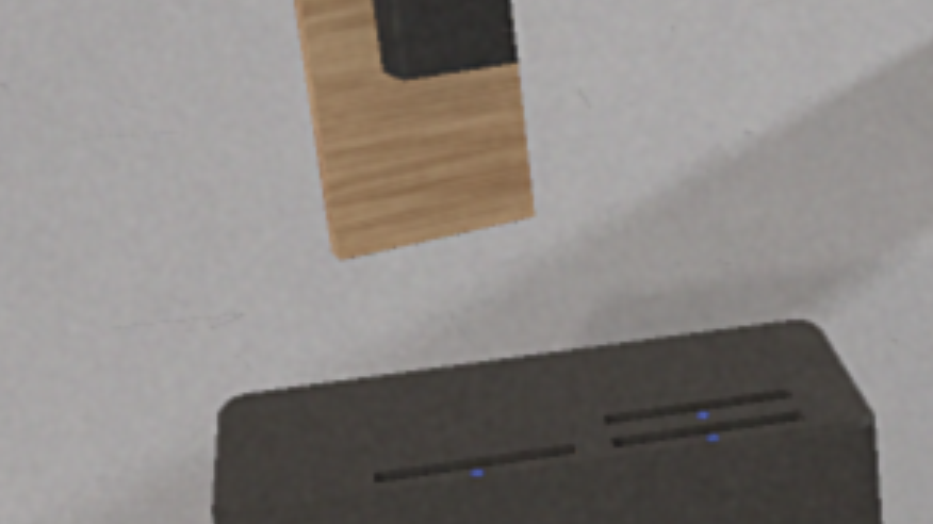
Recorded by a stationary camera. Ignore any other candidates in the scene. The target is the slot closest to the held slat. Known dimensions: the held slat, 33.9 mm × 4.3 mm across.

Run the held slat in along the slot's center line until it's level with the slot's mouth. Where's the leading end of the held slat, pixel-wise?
(466, 461)
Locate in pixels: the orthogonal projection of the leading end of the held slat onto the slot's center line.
(444, 235)
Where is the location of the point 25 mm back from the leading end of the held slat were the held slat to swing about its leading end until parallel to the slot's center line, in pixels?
(415, 91)
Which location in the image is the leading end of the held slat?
(435, 234)
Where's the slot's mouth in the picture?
(475, 463)
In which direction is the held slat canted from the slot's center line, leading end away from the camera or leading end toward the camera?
Away
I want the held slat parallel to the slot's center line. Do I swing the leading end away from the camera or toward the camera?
Toward
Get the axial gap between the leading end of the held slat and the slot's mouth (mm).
42.0 mm
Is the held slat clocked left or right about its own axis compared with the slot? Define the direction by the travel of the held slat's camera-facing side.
Right
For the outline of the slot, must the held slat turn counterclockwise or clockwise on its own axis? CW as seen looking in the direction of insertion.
Clockwise
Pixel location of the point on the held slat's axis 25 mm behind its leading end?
(417, 95)
